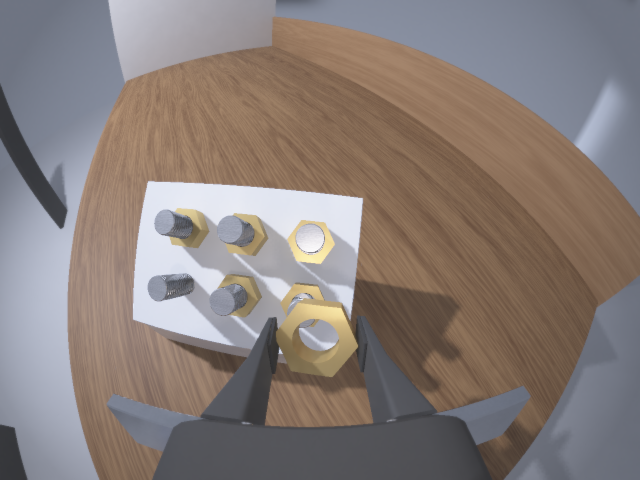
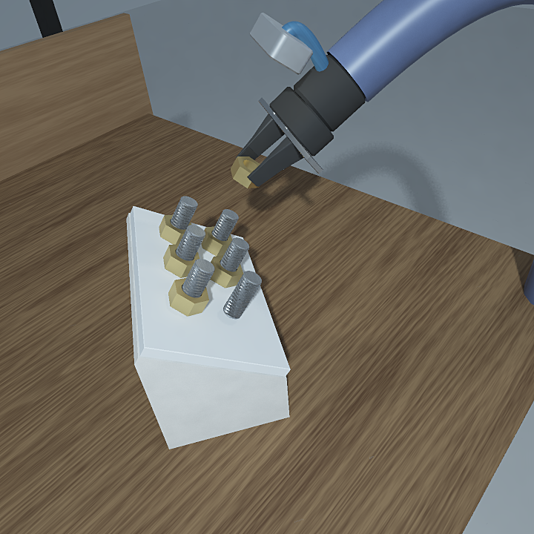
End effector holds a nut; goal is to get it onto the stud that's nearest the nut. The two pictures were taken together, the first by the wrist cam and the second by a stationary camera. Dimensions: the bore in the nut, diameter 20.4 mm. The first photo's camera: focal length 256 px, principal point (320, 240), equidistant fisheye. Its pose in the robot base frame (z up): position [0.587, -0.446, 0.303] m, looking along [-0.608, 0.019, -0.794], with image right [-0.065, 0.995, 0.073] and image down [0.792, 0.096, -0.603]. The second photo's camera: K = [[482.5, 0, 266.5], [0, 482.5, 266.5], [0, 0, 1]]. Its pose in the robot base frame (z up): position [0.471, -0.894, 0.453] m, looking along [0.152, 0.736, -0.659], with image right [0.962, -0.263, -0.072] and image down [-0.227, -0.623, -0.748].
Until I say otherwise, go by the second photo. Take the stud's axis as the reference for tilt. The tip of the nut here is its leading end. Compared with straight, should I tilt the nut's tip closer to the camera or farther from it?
Closer to the camera.

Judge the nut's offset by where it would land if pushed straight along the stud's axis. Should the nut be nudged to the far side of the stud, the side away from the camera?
No

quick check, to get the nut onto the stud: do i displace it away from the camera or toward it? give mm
toward the camera, 9.5 mm

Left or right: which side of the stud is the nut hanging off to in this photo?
left

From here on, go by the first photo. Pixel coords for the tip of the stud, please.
(301, 314)

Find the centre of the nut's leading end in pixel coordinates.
(319, 331)

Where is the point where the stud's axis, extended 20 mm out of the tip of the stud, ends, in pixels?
(299, 321)

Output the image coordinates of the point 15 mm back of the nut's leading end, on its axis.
(315, 340)

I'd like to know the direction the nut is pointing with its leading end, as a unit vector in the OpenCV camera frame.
[0.10, 0.10, 0.99]

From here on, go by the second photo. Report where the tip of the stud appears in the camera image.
(231, 214)

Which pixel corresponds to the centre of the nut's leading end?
(244, 178)

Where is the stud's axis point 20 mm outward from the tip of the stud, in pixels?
(238, 199)

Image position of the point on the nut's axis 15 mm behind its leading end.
(250, 167)

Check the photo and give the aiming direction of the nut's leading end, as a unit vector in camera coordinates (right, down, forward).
[-0.48, 0.67, 0.57]

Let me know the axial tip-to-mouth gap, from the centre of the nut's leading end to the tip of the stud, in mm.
40.9 mm

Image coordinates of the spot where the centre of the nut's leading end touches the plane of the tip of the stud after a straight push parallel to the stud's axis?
(228, 208)

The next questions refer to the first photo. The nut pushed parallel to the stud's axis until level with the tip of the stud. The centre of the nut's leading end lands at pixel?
(318, 314)
